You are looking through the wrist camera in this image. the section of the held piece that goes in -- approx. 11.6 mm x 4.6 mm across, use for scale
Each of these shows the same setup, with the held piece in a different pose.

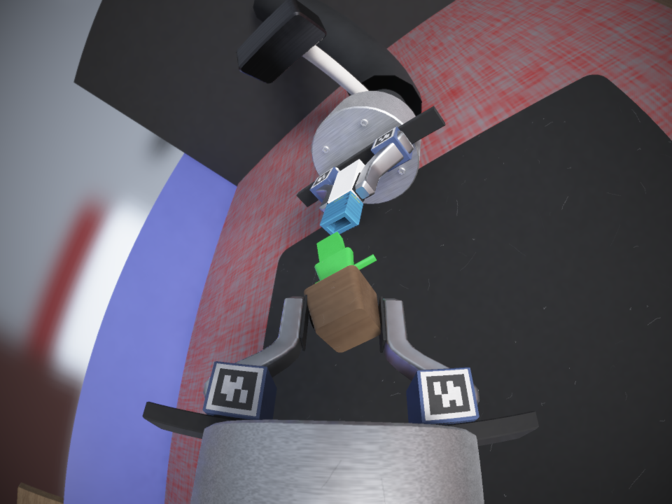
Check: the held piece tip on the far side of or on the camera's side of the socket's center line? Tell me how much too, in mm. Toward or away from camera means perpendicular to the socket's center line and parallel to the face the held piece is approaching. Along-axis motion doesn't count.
1 mm to the far side
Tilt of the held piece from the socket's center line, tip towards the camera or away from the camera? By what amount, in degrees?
17 degrees away
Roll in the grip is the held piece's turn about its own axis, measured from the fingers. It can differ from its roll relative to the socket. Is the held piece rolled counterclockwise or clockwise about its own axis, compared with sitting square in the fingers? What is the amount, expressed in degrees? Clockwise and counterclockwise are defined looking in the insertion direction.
30 degrees counterclockwise
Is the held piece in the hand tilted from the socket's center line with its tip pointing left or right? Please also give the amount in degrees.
16 degrees left
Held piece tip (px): (329, 240)
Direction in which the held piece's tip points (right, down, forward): [-0.13, -0.57, 0.81]

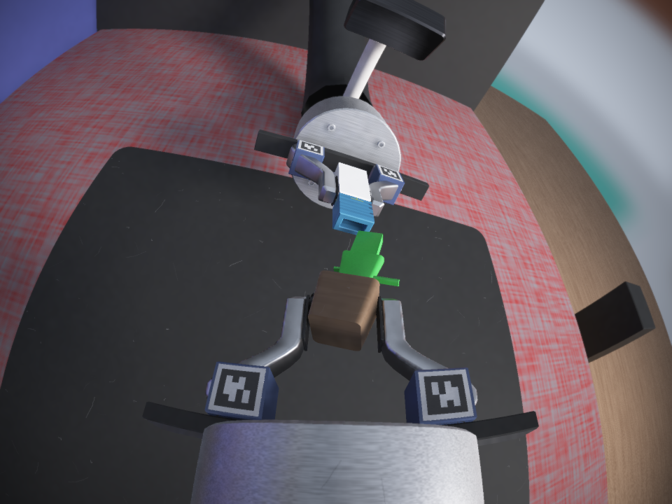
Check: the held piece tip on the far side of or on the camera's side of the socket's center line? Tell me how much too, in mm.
4 mm to the far side
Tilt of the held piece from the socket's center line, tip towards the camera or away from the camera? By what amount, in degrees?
6 degrees away
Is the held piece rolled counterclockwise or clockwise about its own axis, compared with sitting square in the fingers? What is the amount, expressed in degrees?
4 degrees counterclockwise
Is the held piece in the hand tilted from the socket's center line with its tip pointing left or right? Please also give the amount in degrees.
16 degrees right
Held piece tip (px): (370, 235)
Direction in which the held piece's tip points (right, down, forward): [0.29, -0.62, 0.73]

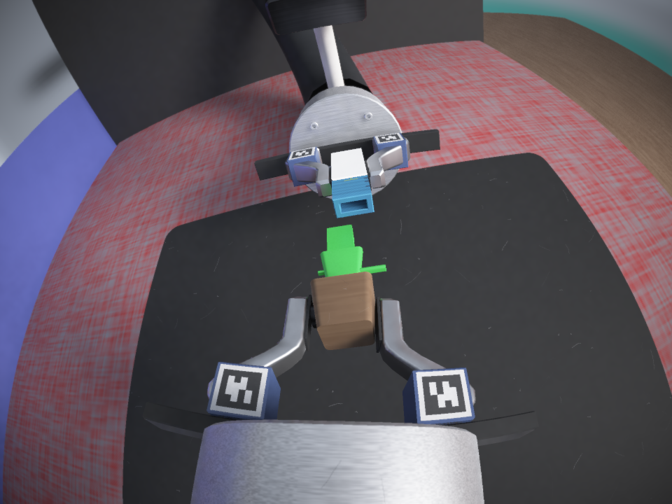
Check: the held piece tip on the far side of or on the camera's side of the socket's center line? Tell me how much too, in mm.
12 mm to the far side
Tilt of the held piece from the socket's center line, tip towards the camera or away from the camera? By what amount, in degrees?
1 degree towards
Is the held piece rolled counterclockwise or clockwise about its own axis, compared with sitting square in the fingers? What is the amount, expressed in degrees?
10 degrees counterclockwise
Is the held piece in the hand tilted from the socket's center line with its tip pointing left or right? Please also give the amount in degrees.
1 degree left
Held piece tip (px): (339, 230)
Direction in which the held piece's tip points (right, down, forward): [-0.03, -0.69, 0.73]

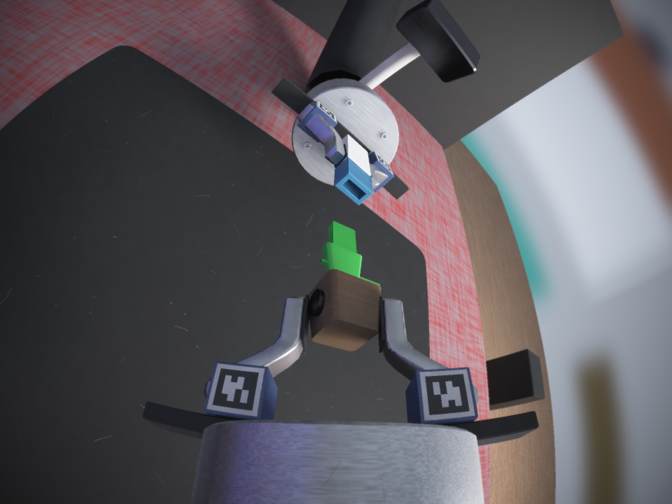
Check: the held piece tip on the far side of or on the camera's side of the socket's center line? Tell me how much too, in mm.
10 mm to the far side
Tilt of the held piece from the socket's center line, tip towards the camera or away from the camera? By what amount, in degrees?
1 degree towards
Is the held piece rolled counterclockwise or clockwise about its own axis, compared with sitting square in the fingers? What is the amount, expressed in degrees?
30 degrees clockwise
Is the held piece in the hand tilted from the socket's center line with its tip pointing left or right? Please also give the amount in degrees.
1 degree left
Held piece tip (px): (341, 228)
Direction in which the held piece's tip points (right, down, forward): [0.00, -0.70, 0.71]

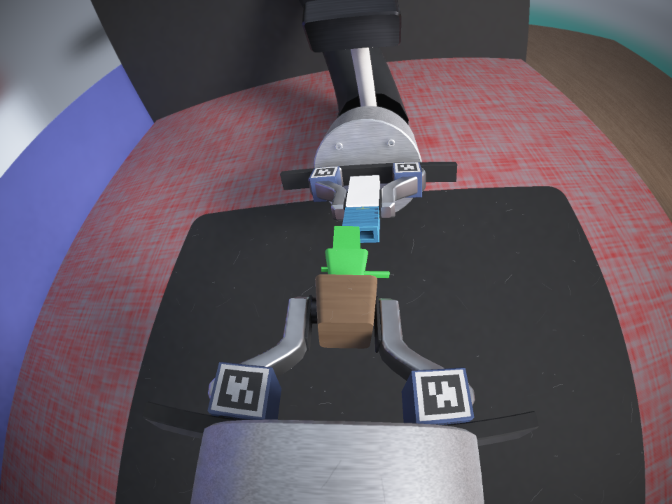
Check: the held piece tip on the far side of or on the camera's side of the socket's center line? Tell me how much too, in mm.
5 mm to the camera's side
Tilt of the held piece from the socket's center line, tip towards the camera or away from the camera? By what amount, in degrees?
1 degree away
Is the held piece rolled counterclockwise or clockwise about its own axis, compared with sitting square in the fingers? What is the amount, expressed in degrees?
0 degrees
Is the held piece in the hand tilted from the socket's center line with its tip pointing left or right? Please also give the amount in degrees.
5 degrees left
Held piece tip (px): (346, 229)
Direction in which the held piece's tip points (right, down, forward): [0.03, -0.69, 0.72]
